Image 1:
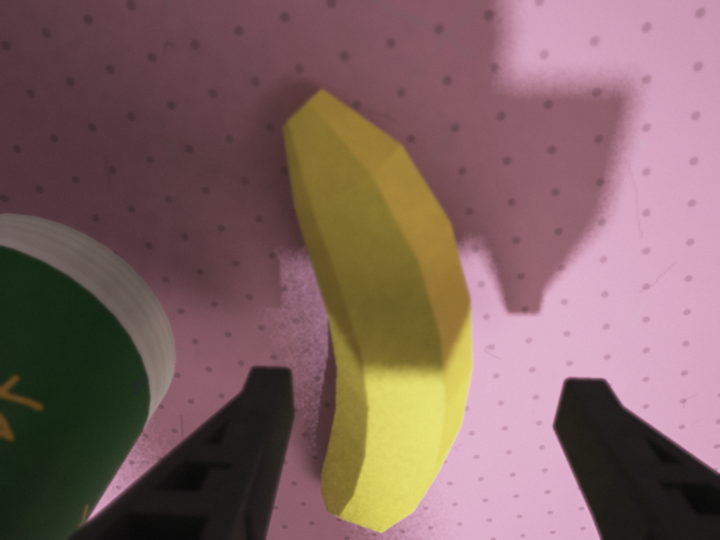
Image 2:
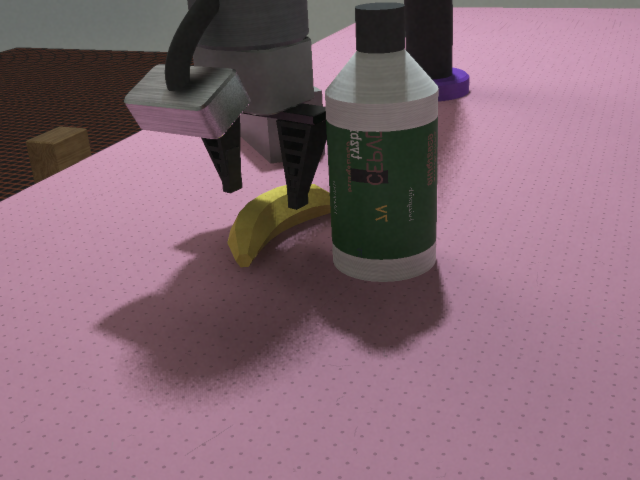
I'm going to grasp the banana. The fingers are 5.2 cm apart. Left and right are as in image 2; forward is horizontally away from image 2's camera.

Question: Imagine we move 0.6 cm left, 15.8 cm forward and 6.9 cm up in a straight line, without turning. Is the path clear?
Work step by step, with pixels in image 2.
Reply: Path of the gripper's tip: (264, 197) to (262, 53)
Height above the table: 2.5 cm to 9.4 cm
Nothing is in the way.
Answer: Yes
